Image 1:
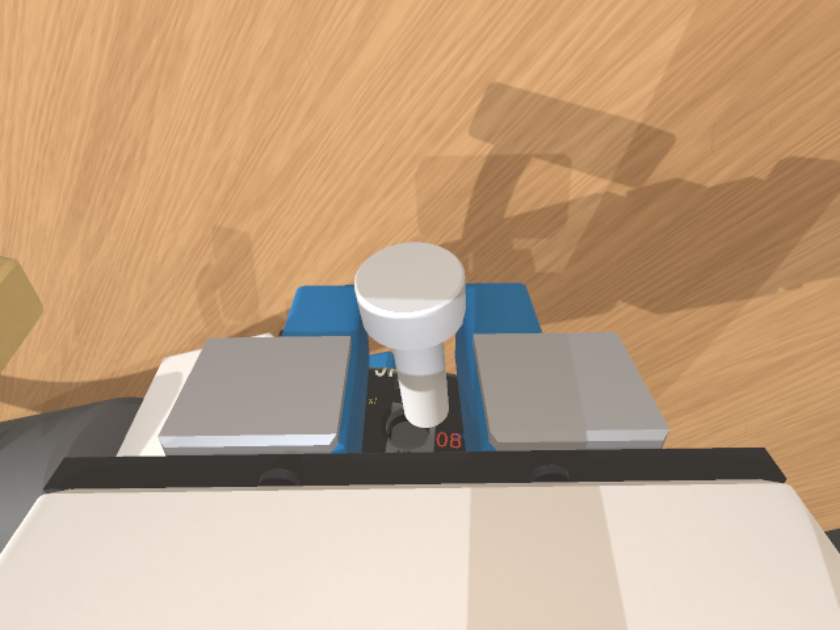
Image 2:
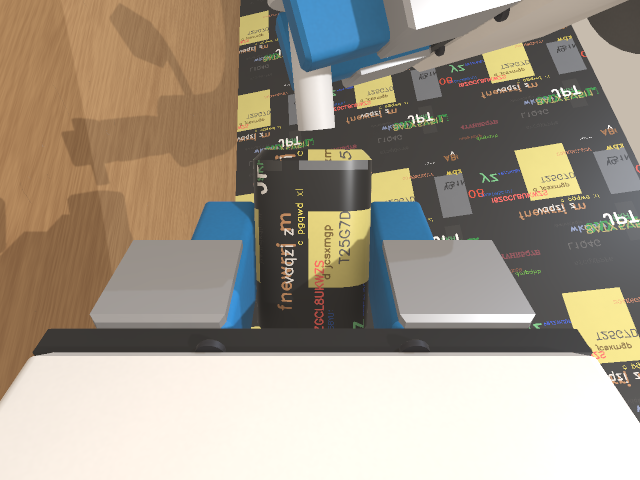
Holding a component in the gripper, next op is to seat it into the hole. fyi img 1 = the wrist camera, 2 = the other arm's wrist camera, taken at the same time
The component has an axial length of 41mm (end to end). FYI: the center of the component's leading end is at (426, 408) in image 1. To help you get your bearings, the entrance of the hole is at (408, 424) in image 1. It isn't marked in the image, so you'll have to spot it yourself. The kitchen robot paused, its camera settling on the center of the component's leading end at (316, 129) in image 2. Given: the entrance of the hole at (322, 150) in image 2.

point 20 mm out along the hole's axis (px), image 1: (406, 380)
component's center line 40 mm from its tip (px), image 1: (409, 280)
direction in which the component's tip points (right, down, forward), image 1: [0.10, 0.71, 0.70]
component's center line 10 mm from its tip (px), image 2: (313, 91)
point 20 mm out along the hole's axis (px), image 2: (322, 73)
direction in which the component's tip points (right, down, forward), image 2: [0.09, 0.95, 0.29]
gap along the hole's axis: 6 mm
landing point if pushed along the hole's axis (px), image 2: (316, 150)
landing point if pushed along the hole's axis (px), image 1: (426, 420)

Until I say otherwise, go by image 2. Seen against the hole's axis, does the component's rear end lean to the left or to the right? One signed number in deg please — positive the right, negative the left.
-5.0

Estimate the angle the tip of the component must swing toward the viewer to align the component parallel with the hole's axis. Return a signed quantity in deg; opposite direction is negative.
5.6

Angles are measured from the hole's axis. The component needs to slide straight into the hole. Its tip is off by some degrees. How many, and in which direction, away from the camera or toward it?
5.6 degrees, away from the camera.

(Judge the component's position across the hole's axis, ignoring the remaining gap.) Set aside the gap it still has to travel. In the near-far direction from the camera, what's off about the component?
It's too far from the camera.

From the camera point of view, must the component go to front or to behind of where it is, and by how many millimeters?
To front, 4 mm

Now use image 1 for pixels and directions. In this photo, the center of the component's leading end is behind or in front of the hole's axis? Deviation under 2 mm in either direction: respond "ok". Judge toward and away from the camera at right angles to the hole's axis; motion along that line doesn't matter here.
ok

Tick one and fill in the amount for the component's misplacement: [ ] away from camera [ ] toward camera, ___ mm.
Away from camera, 1 mm
